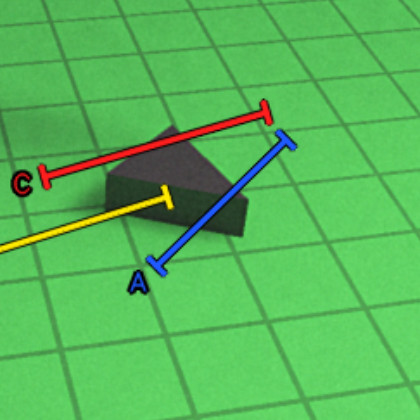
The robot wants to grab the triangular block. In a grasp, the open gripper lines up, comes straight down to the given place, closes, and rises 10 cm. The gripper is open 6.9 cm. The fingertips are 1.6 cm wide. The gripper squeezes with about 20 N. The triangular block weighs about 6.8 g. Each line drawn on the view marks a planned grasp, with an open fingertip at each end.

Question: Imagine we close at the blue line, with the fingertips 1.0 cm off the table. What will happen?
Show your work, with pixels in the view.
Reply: Open fingertips: (156, 266) and (286, 139)
Way in: clear.
The fingers overlap it by 0.3 cm from their tips.
Width at the pads: 1.1 cm
Once gripped, the pads press on it about 25° from head-on.
Weight: about 6.8 g
Center of mass: (173, 184), 1.5 cm horizontally from the middle of where it's gripped
The pads can hold that.
Answer: It's held firmly, and lifts cleanly.
